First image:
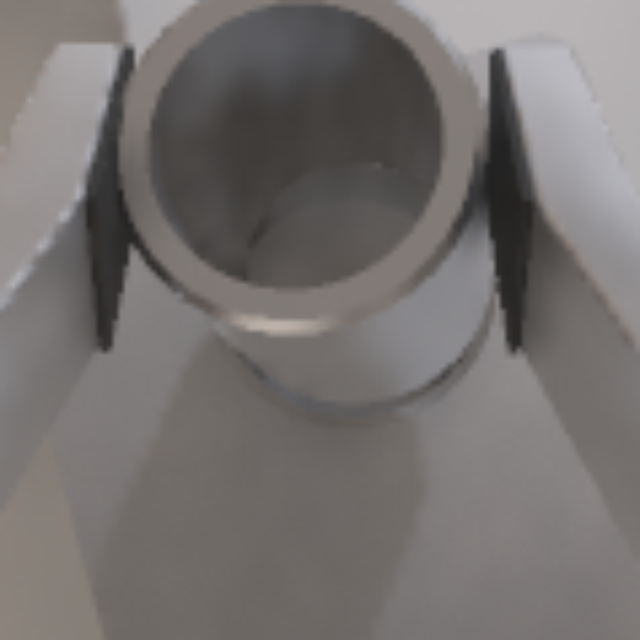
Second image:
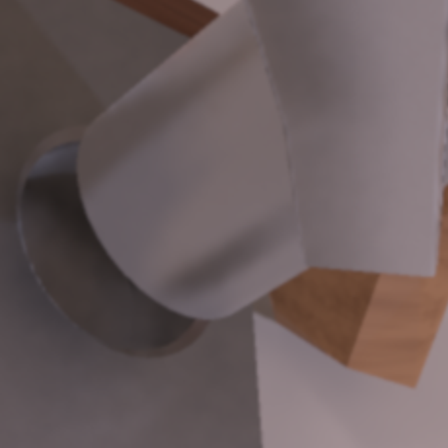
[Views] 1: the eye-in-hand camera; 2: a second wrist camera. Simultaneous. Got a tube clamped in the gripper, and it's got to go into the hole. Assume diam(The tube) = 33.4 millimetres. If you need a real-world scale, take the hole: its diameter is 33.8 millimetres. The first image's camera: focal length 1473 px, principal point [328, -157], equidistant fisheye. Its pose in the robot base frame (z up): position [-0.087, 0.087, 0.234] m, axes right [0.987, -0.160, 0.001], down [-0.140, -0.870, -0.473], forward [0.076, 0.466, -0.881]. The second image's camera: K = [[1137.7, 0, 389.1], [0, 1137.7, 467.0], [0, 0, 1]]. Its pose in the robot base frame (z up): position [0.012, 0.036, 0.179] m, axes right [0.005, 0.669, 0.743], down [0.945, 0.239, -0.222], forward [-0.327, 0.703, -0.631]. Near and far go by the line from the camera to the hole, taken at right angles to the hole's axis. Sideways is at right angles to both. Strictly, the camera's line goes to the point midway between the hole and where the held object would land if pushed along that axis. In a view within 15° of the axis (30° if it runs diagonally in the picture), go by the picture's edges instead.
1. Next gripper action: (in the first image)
Tilt the tube's tail end 7 deg to the right, pivoting on its tip. Then slide it straight in.
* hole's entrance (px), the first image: [351, 285]
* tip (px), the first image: [354, 265]
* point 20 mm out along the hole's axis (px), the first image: [354, 251]
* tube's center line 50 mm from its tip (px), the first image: [296, 148]
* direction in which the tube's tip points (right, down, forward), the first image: [0.12, 0.47, 0.87]
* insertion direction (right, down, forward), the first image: [0.00, 0.47, 0.88]
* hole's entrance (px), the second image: [125, 241]
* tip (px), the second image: [173, 213]
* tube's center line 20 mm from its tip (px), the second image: [268, 147]
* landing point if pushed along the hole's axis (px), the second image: [125, 242]
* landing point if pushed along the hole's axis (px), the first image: [352, 285]
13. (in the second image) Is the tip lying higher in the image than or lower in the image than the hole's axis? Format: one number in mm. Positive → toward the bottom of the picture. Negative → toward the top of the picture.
0.1
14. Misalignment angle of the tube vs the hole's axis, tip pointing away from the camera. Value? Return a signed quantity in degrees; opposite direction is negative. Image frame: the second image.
-6
